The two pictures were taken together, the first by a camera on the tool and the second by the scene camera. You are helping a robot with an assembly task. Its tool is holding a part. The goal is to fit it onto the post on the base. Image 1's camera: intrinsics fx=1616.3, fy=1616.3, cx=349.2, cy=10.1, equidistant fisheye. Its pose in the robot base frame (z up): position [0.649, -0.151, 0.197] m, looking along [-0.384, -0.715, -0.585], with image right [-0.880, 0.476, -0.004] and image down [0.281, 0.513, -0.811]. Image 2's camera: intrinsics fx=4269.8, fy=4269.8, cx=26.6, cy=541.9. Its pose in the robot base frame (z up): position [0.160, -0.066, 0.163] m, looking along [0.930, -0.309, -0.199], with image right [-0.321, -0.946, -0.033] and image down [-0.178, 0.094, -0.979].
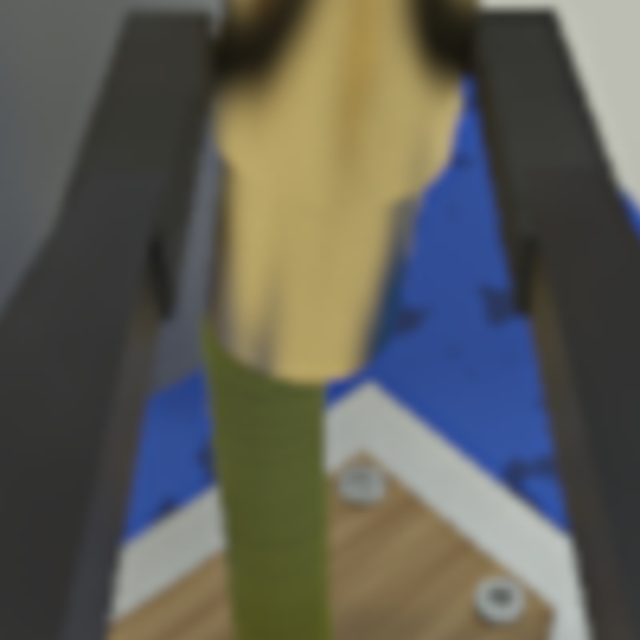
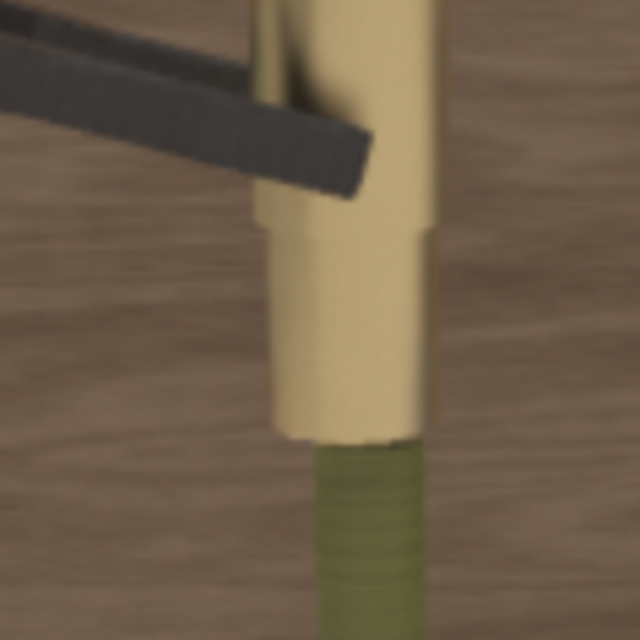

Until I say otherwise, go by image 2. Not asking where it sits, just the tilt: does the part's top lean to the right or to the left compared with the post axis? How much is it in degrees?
0.1 degrees right
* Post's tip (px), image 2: (368, 440)
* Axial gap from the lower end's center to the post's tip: 3.1 mm
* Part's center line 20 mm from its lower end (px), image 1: (325, 160)

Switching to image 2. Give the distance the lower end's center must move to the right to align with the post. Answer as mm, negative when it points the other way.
1.5
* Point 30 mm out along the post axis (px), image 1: (249, 94)
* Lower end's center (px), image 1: (300, 311)

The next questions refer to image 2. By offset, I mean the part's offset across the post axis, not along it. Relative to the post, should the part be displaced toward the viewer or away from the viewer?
Away from the viewer
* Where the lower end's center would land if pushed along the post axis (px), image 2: (355, 446)
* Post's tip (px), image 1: (262, 324)
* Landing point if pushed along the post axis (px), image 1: (301, 332)
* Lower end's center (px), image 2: (354, 419)

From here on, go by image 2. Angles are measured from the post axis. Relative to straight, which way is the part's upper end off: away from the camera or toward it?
Its upper end is off toward the camera.

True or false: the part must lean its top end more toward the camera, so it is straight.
False
